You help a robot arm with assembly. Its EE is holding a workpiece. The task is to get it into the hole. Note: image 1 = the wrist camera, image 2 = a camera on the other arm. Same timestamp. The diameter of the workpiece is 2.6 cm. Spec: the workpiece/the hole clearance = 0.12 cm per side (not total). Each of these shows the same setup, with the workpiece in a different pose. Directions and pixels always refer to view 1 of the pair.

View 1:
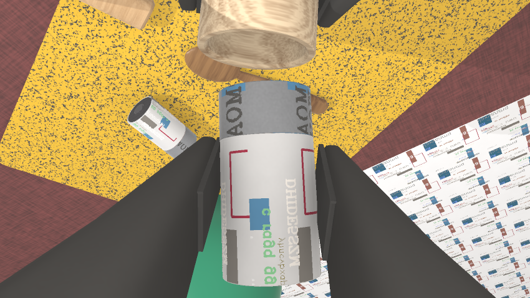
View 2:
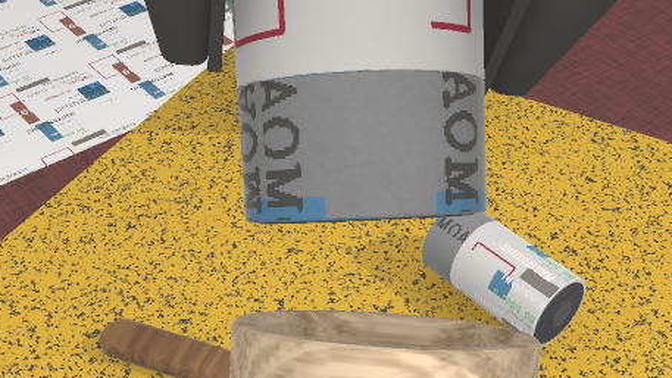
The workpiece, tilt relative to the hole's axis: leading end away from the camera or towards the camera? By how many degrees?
0°
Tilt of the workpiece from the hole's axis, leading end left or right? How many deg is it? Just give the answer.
Left, 6°
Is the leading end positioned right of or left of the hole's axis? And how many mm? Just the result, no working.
Right, 3.2 mm
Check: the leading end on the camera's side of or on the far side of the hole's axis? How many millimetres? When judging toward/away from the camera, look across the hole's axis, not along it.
Camera's side, 0.6 mm

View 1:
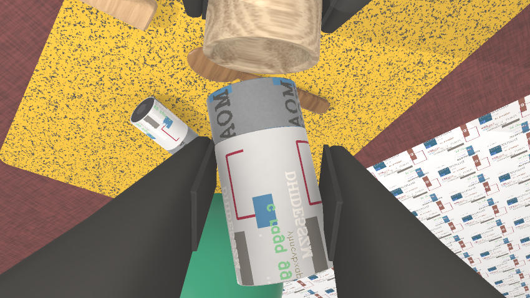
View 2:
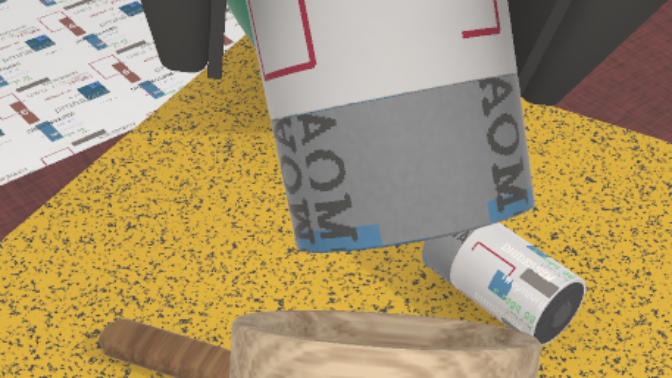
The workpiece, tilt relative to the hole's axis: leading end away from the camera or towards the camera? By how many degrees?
Away, 4°
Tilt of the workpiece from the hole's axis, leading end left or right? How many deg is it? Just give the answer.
Left, 15°
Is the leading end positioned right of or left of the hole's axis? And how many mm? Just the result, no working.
Left, 2.1 mm
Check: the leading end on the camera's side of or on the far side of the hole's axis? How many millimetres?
Camera's side, 1.7 mm

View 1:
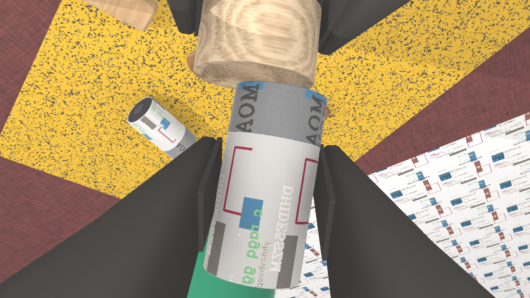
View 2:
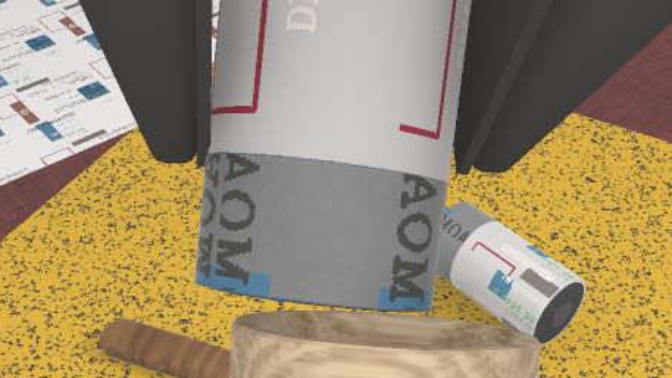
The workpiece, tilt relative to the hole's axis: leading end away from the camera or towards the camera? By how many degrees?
Towards, 1°
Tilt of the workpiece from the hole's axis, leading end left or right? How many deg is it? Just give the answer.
Right, 3°
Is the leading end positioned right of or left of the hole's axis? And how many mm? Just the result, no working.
Right, 8.3 mm
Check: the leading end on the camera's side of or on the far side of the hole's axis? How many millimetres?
Camera's side, 0.3 mm

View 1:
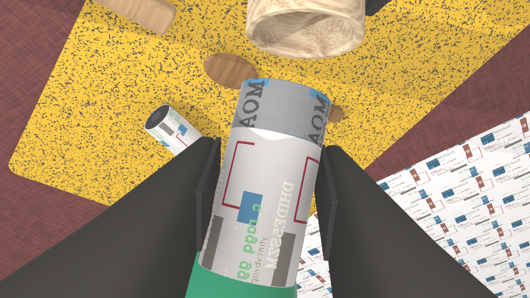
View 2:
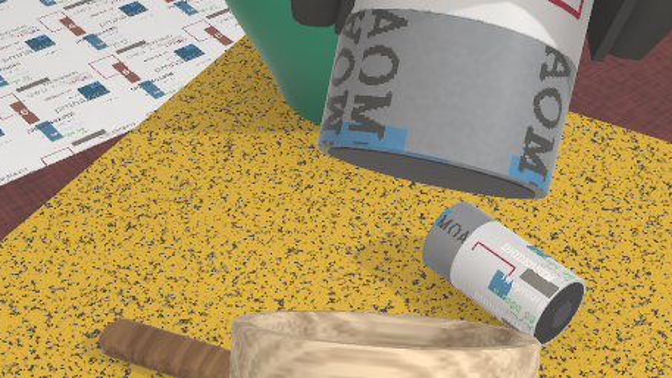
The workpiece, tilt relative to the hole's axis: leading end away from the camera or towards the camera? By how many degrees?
Towards, 1°
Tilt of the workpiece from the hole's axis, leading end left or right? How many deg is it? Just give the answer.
Right, 9°
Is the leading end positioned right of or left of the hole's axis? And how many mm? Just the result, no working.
Left, 4.2 mm
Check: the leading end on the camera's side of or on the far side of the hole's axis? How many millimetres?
Far side, 1.1 mm

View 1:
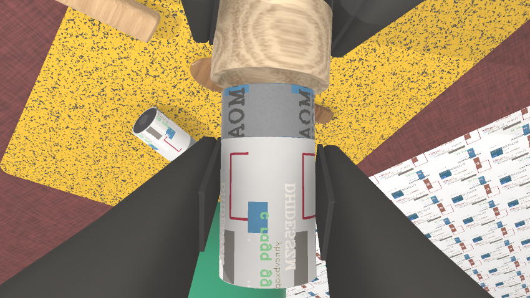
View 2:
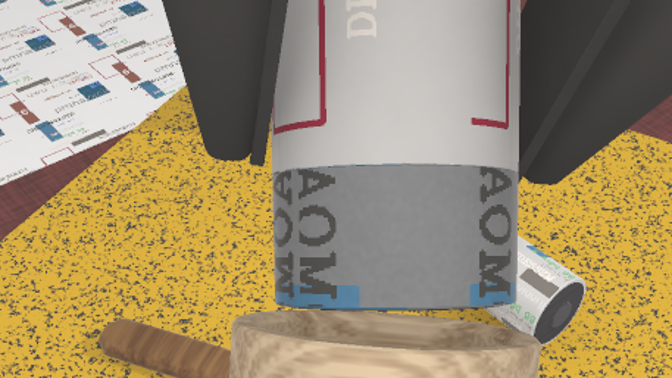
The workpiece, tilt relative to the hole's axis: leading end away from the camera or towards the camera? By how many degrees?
Towards, 3°
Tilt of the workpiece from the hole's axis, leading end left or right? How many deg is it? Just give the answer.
Left, 4°
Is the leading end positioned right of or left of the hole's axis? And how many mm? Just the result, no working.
Left, 0.2 mm
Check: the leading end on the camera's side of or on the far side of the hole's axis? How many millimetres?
Camera's side, 3.0 mm

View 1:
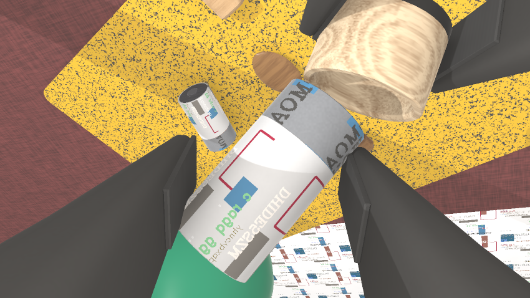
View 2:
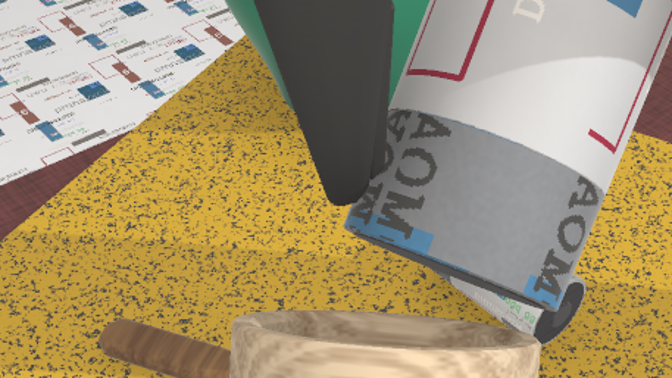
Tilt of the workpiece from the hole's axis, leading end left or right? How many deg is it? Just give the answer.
Right, 18°
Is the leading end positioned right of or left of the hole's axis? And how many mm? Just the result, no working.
Left, 7.2 mm
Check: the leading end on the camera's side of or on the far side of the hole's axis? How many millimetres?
Far side, 0.8 mm
